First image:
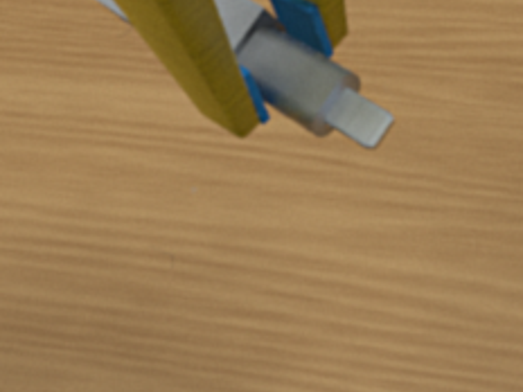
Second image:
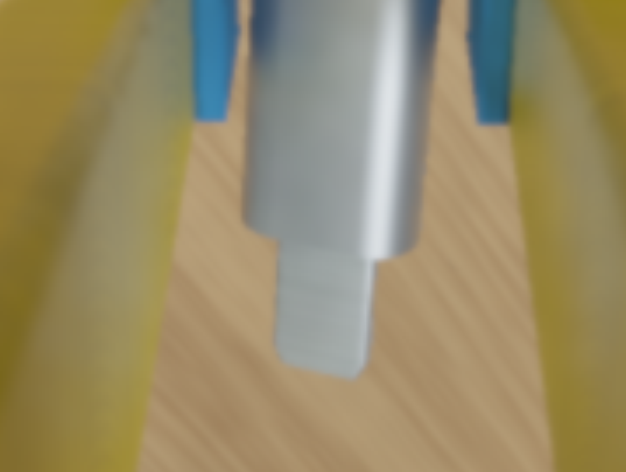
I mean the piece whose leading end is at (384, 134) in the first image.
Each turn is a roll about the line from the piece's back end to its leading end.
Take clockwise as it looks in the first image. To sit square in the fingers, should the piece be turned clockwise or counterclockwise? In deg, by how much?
17.9 degrees clockwise
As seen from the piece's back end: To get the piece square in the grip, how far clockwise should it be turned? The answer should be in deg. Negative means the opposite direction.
-17.9
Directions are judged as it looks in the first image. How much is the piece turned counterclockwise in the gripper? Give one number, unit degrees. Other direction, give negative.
+17.9
